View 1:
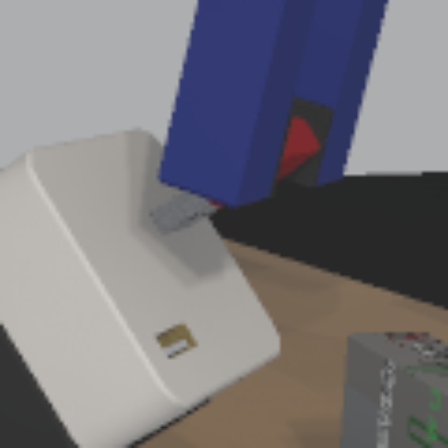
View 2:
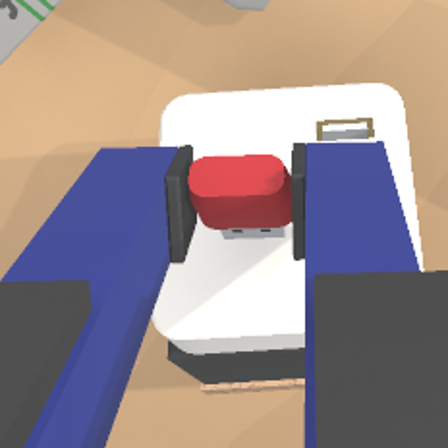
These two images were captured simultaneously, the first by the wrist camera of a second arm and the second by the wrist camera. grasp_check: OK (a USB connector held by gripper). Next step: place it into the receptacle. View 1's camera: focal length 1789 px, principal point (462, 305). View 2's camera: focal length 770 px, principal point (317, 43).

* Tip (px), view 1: (169, 221)
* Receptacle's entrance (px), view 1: (176, 340)
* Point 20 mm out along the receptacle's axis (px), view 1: (266, 283)
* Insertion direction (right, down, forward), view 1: [-0.81, 0.49, 0.32]
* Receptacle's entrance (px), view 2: (345, 129)
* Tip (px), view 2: (254, 227)
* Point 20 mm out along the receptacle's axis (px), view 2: (345, 87)
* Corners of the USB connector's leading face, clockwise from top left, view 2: (224, 217), (285, 215), (285, 237), (223, 239)
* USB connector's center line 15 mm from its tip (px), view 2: (246, 203)
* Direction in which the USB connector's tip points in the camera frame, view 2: [0.03, 0.49, 0.87]
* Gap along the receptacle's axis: 2 mm
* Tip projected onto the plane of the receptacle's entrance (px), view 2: (255, 229)
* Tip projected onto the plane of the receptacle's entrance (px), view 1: (162, 225)

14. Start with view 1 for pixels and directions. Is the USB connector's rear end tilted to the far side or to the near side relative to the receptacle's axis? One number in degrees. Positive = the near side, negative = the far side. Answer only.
0

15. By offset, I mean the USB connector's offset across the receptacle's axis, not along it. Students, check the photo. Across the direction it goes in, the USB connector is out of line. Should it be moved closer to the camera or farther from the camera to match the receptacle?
Closer

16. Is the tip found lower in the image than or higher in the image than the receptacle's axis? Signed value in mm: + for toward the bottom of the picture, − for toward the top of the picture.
-18

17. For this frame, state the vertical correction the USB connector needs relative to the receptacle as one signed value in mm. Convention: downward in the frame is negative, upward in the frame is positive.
-18 mm

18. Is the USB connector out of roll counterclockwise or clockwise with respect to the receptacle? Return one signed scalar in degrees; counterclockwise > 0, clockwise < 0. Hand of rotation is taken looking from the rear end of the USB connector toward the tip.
-2

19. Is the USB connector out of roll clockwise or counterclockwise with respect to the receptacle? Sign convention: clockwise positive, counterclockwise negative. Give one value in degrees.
2

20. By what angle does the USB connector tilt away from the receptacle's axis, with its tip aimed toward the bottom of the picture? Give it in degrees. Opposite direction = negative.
0

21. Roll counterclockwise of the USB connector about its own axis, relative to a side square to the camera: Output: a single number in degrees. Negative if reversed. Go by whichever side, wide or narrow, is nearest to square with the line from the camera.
-9
